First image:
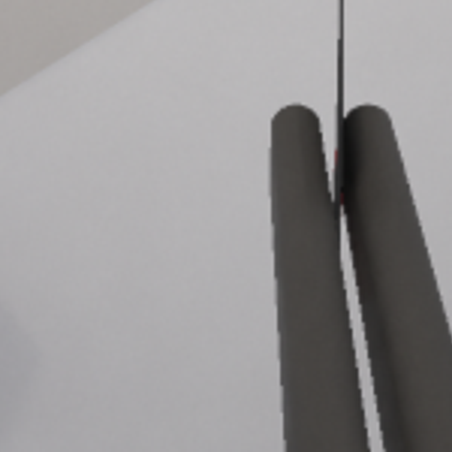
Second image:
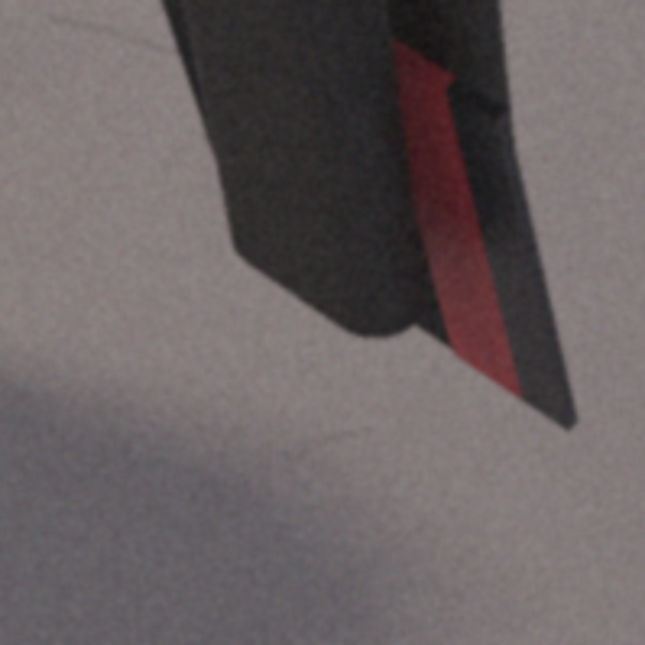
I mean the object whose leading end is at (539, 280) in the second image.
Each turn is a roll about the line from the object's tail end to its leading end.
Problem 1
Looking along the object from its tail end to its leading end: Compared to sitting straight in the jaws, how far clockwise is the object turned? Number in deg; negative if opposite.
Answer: +6
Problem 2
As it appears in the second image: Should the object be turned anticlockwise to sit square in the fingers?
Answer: No
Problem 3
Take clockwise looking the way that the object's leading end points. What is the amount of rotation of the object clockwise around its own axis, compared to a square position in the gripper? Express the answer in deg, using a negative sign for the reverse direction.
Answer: +6
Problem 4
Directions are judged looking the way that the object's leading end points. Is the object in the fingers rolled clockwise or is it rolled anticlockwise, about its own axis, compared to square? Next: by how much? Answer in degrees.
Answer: 6° clockwise
